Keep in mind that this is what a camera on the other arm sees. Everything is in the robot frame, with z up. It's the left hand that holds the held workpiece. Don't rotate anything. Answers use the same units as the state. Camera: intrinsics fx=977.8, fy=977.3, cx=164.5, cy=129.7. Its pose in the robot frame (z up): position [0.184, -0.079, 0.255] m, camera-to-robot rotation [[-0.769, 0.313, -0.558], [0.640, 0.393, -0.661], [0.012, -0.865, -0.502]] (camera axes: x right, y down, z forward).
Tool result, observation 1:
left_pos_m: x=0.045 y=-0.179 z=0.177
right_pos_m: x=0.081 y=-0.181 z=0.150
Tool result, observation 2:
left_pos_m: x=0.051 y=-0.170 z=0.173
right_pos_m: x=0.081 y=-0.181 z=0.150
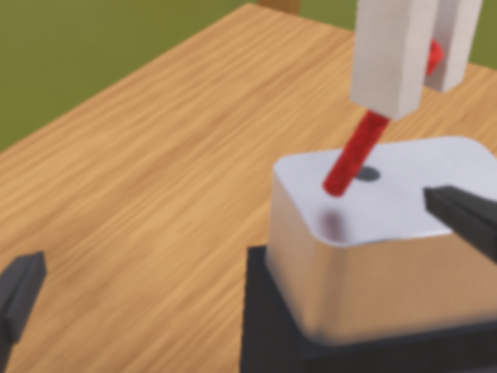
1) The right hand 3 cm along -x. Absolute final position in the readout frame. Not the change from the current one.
x=0.051 y=-0.181 z=0.150
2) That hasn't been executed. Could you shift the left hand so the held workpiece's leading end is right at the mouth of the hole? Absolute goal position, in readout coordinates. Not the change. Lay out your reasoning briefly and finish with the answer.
Now at x=0.051 y=-0.170 z=0.173
Move by x=-0.013 y=-0.002 z=-0.003
x: 0.051 - 0.013 = 0.038
y: -0.170 - 0.002 = -0.172
z: 0.173 - 0.003 = 0.170
Answer: x=0.038 y=-0.172 z=0.170
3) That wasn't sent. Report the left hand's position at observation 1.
x=0.045 y=-0.179 z=0.177
